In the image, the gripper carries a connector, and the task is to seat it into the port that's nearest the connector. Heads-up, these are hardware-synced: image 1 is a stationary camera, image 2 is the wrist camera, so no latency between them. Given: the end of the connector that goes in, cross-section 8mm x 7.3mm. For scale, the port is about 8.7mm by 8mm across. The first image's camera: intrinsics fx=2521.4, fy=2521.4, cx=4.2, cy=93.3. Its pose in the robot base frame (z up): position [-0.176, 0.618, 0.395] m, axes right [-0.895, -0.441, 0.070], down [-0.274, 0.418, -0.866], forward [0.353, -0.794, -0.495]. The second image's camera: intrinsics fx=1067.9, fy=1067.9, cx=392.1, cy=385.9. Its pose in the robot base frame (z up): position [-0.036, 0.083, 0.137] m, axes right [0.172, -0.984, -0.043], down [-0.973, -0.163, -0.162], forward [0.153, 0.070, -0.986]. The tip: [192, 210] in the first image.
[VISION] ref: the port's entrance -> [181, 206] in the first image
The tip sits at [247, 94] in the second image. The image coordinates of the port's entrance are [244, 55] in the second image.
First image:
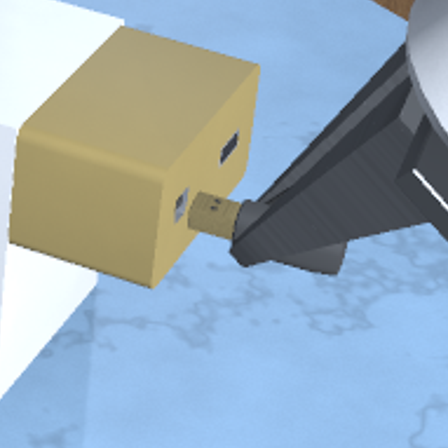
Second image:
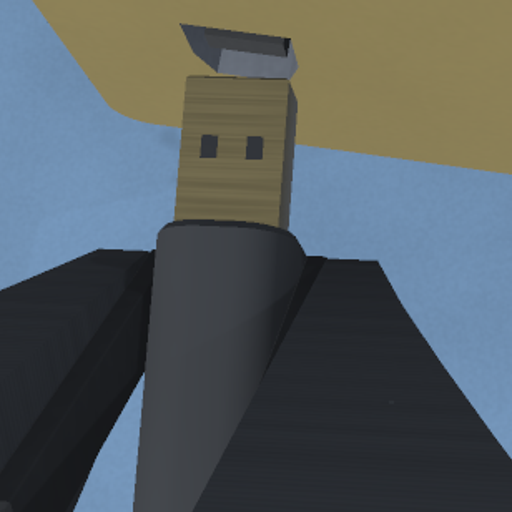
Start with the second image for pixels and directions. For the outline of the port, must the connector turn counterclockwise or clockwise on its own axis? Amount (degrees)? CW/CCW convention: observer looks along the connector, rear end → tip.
clockwise, 1.2°
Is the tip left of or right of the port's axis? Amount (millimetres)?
right, 1 mm
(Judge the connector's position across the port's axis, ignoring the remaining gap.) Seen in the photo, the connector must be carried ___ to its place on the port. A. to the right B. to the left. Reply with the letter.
B
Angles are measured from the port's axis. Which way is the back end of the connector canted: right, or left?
It's canted right.
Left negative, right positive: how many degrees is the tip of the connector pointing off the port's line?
-6.2°
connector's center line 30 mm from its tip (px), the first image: [306, 243]
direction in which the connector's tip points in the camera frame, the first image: [-0.93, -0.26, 0.24]
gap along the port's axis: 3 mm
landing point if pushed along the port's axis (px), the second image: [253, 60]
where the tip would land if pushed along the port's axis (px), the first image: [181, 207]
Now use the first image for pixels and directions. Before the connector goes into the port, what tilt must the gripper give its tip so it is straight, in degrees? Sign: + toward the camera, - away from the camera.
-6.1°
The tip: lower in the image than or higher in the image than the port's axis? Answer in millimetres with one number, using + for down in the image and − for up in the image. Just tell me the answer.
0
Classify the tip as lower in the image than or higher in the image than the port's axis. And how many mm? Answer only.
0 mm
